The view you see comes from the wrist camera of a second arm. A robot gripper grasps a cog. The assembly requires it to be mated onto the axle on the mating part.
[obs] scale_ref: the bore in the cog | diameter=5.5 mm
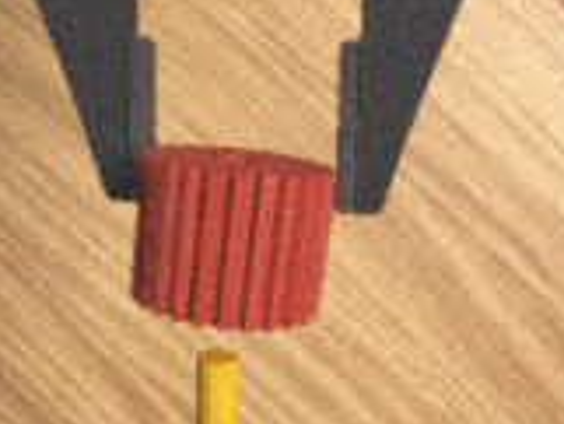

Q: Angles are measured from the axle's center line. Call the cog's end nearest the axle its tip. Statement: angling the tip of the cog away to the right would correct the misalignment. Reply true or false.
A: true
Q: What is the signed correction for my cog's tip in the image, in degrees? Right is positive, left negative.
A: 6°
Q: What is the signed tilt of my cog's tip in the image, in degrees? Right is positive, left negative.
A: -6°
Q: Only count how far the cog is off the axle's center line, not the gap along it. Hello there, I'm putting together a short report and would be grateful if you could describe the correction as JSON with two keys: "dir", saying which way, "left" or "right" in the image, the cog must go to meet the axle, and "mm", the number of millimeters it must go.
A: {"dir": "left", "mm": 1}
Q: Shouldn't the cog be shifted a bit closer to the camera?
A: Yes
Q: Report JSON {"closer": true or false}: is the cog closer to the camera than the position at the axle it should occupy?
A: {"closer": false}
